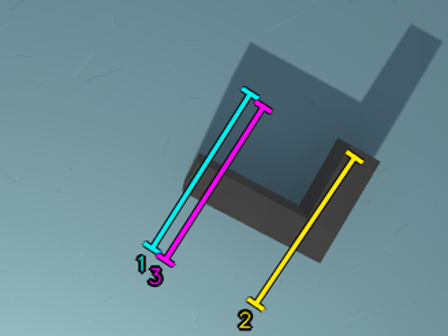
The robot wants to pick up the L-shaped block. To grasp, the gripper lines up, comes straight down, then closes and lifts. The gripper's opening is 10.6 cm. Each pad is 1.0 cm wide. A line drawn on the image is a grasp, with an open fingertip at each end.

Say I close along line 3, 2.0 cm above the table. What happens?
It's held firmly, and lifts cleanly.
